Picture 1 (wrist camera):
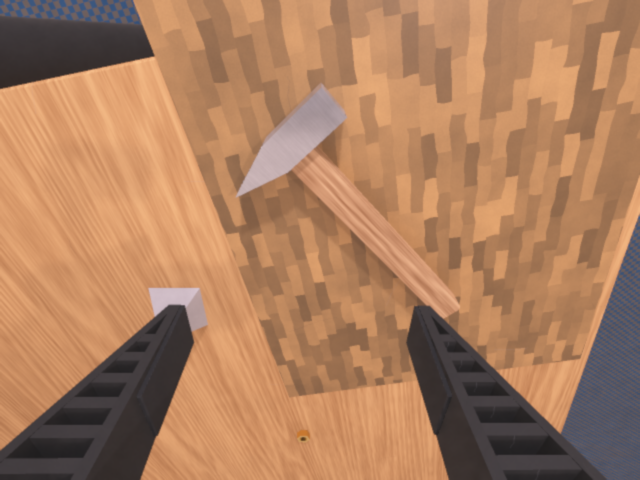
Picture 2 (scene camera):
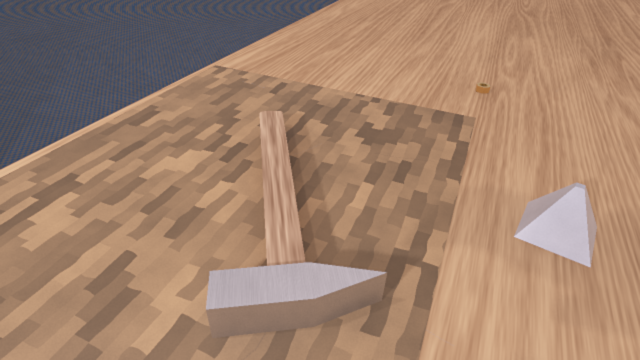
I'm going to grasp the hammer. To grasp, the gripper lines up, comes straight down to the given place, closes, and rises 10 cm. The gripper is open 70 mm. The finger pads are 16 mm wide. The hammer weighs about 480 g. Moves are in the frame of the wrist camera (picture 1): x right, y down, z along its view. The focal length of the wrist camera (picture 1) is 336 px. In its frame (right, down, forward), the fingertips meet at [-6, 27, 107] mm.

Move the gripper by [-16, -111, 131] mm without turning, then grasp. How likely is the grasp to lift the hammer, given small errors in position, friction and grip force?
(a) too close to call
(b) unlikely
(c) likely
b

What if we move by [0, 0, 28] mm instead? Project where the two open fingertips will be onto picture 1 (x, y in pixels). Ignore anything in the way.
[217, 306] and [391, 307]

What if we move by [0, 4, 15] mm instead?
[206, 324] and [398, 324]
